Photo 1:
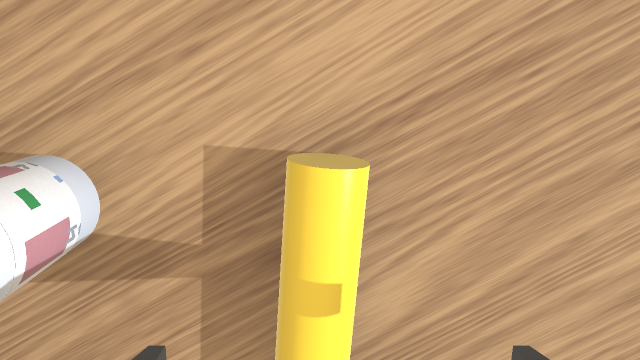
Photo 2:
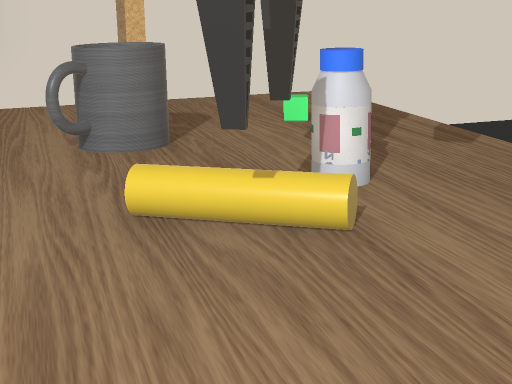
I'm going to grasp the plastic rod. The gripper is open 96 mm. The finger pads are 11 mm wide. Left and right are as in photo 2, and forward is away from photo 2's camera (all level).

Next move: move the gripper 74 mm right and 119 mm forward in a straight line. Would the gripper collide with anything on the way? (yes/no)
yes
